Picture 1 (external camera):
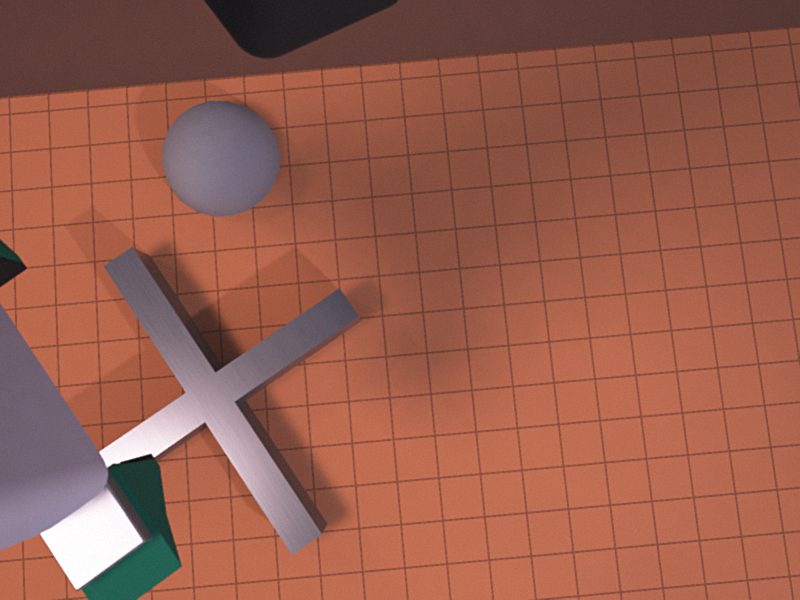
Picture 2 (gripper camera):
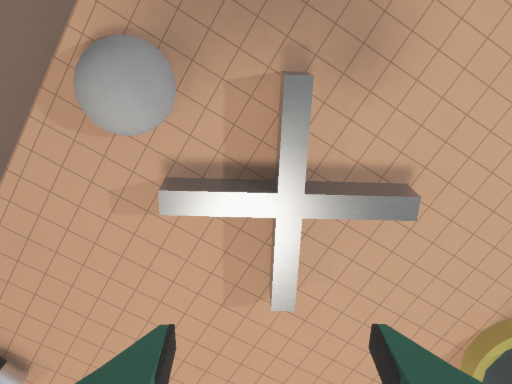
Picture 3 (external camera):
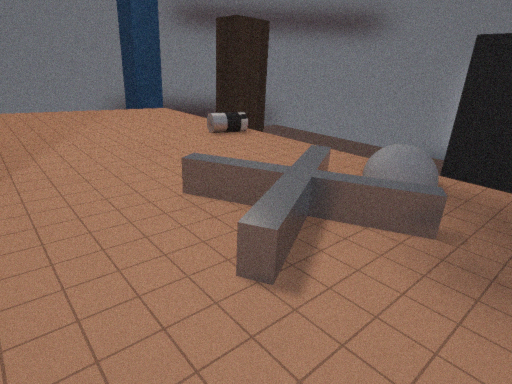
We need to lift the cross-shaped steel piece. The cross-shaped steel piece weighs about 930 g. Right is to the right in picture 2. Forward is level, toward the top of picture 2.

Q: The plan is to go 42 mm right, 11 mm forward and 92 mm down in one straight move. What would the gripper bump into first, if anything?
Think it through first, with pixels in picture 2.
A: Path of the gripper's tip: [273, 335] to [337, 208]
Height above the table: 134 mm to 42 mm
Nothing is in the way.
Answer: Nothing
